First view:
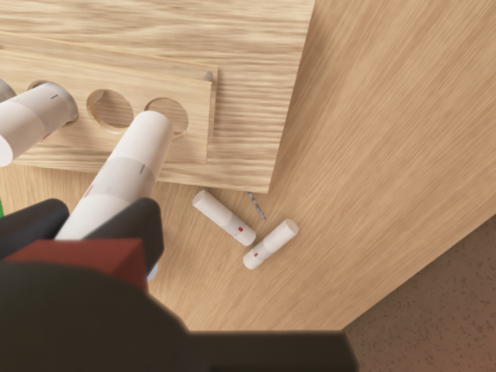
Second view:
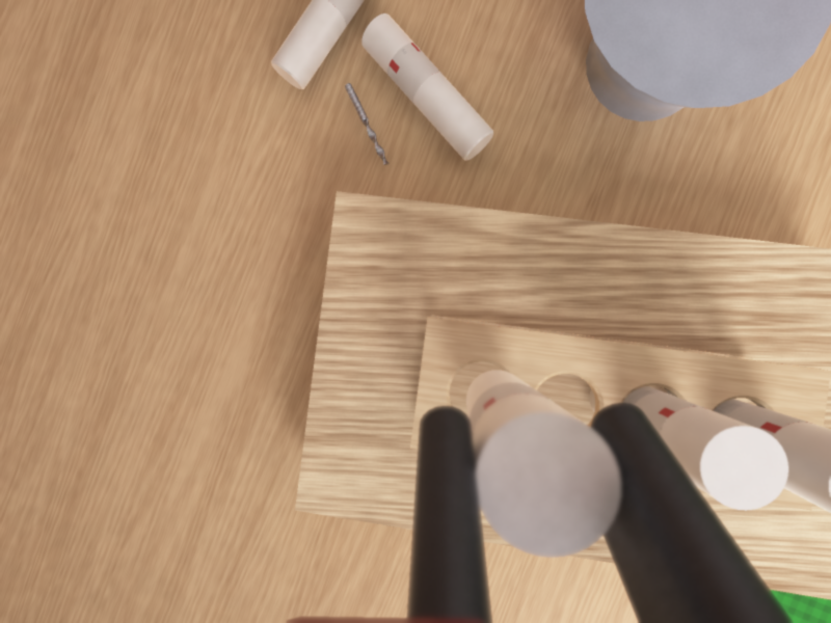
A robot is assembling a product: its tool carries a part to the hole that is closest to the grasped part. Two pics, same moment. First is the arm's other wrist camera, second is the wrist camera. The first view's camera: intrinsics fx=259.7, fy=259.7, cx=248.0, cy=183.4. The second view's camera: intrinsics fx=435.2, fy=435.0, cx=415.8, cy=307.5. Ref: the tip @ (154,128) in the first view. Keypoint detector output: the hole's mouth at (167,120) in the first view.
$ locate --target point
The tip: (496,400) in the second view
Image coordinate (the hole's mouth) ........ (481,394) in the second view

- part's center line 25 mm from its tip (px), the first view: (142,152)
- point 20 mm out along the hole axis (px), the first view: (157,135)
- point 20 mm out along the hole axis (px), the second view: (486,406)
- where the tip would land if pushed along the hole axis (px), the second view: (493,394)
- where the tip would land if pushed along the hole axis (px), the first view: (159,120)
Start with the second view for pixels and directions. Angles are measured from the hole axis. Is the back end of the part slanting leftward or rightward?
It slants leftward.
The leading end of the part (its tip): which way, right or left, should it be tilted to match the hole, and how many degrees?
Left, 2°
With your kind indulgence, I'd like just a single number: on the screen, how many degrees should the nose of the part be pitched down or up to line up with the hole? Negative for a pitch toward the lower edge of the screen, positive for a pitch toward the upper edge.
+4°
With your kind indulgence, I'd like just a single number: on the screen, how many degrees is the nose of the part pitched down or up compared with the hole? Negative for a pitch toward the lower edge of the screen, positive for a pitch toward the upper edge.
-4°
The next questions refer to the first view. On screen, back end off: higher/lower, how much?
Lower, 4°
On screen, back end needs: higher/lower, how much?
Higher, 4°
